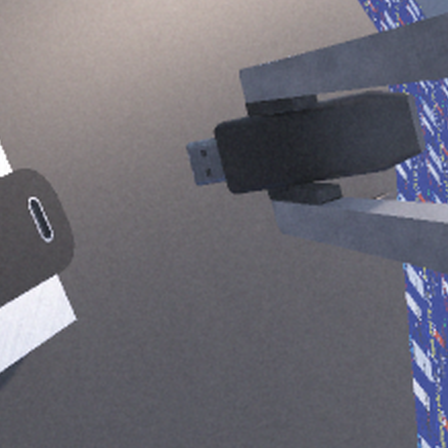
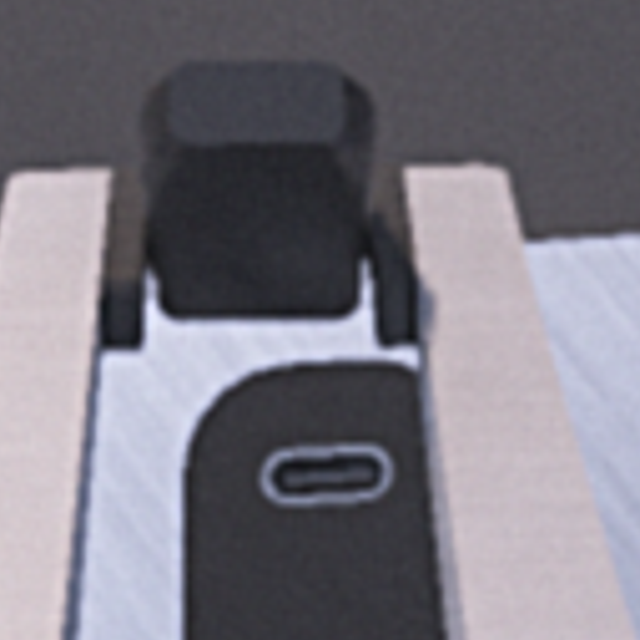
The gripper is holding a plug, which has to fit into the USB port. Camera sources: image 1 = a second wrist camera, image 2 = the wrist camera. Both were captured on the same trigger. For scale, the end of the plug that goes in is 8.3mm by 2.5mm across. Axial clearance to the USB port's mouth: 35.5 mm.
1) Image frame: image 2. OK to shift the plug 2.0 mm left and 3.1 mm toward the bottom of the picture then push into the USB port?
No. Tilt the plug's tail end 11 degrees left, pivoting on its tip. Then make that move, and push it straight in.

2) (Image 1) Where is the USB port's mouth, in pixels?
[40, 219]

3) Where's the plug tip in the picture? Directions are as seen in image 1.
[192, 164]

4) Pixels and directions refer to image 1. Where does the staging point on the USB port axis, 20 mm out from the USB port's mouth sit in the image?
[115, 186]

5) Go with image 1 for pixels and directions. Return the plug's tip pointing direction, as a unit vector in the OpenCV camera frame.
[-0.79, 0.20, 0.57]

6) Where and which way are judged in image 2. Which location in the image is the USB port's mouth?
[326, 474]

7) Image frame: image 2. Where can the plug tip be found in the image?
[259, 305]

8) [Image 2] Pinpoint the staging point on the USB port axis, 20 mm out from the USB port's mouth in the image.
[275, 410]

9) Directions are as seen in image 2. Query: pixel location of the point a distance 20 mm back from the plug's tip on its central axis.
[258, 213]

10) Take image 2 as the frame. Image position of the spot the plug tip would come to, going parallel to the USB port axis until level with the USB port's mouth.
[352, 433]

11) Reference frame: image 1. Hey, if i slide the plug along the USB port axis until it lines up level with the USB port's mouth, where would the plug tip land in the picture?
[52, 224]
